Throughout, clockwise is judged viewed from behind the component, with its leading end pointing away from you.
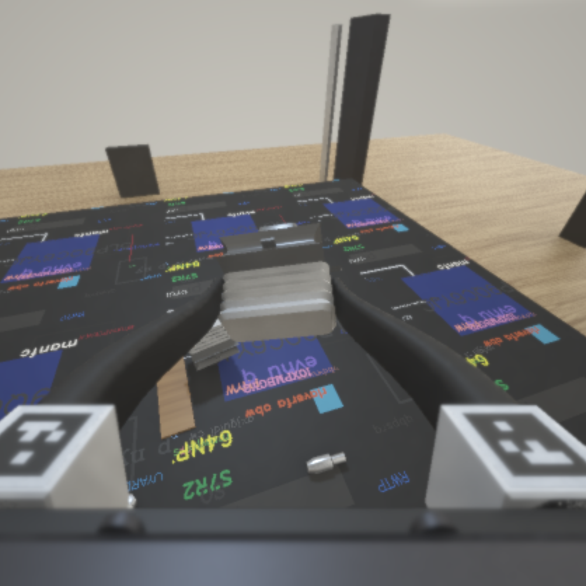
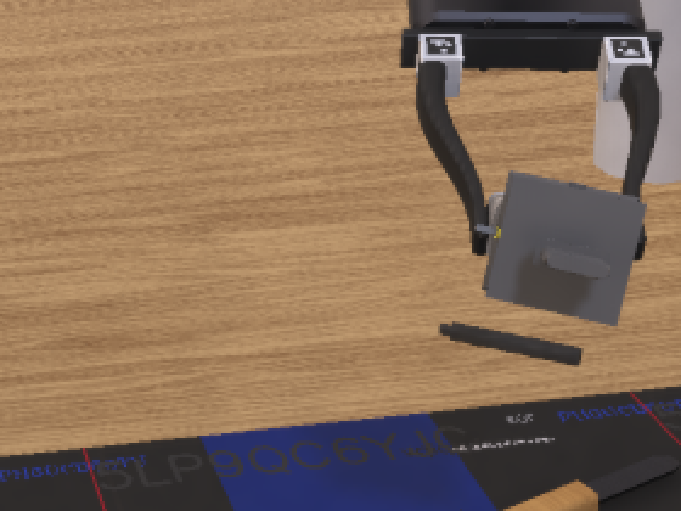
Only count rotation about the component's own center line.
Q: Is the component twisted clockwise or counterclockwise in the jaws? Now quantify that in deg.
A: counterclockwise, 11°
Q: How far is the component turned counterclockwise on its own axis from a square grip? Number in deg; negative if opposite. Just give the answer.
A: 11
